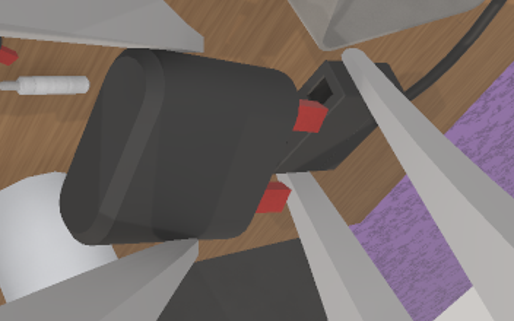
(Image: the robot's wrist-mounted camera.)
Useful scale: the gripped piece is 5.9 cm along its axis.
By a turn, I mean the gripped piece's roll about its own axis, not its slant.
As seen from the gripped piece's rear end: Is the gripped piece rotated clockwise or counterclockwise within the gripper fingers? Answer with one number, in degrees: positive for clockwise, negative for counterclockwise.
25
